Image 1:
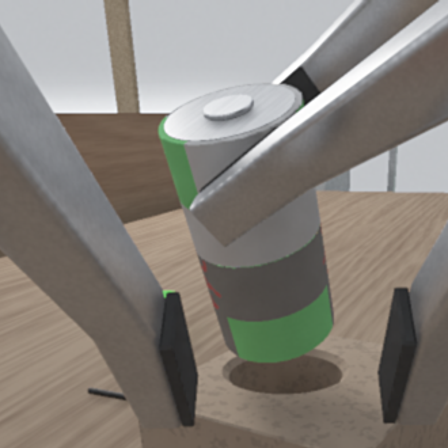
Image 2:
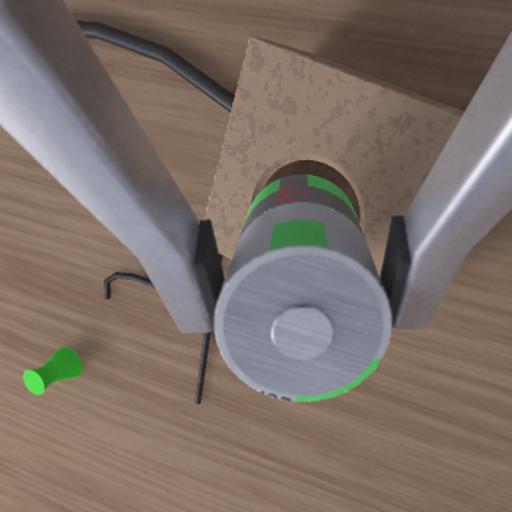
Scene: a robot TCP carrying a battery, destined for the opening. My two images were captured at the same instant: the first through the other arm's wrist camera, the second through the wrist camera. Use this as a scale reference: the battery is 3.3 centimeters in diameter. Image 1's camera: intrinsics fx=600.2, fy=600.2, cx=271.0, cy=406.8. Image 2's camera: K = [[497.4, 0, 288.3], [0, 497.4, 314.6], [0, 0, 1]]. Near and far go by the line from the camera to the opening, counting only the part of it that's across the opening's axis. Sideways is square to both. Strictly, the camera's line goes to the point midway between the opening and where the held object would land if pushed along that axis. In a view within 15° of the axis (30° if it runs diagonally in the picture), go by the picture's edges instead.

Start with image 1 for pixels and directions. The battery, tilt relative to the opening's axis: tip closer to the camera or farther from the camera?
farther
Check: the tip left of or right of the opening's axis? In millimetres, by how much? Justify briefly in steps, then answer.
Tip at [278, 325], opening at [285, 368]
Gap along the axis ≈ 15.1 mm
Pushed straight in, it lands at [279, 373]
Its miss has a component of 6.0 px left
Scale that way ≈ 3.25 px/mm
Offset = 6.0 / 3.25 = 1.8 mm
Answer: 1.8 mm left
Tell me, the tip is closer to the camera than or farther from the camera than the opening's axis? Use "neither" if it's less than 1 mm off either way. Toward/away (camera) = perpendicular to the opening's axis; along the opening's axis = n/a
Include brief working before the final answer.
Image 1: tip at [278, 325], opening at [285, 368]
Image 2: tip at [301, 231], opening at [305, 217]
Let g be the gap along the axis, d the offset away from image 1's camera, and s the offset to the right in image 1
s ≈ -1.8 mm
In image 1 it looks 12.5 mm out along the axis: 0.93 g + 0.37 d = 12.5
In image 2 it looks 2.8 mm out along the axis: 0.39 g + 0.88 d - 0.27 s = 2.8
Solving: g = 15.0 mm, d = -4.0 mm
Answer: closer
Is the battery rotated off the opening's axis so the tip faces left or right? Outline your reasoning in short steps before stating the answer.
Tip at [278, 325]
50 mm back along its center line: [240, 159]
If it were straight, that would be at [274, 139]
The difference has a component of 32.5 px left
At about 4.06 px/mm, that's 32.5 / 4.06 = 8.0 mm
Its tail end leans asin(8.0 / 50) = 9° that way, so its tip points right
Answer: right
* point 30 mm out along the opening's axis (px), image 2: [266, 237]
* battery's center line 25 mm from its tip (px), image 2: [301, 261]
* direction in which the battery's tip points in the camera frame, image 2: [0.02, -0.45, 0.89]
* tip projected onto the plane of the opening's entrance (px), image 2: [318, 221]
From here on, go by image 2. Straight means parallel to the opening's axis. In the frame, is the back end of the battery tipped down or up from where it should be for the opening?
down
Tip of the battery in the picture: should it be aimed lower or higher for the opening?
lower
